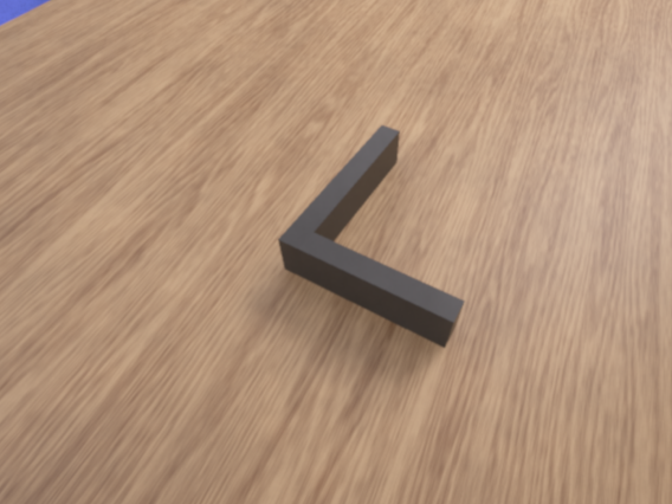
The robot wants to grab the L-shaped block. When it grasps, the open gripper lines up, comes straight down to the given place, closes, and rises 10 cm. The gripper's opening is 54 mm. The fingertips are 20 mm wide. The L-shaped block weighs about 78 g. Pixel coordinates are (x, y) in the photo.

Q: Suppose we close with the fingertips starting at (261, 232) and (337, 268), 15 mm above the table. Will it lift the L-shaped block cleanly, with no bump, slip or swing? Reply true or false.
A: false
